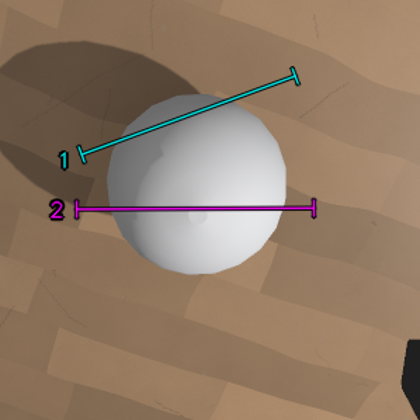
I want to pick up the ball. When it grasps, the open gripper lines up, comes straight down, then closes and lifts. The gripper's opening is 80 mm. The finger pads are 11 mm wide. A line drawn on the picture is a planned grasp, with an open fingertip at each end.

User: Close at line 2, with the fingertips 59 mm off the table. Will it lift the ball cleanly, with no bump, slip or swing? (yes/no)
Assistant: no
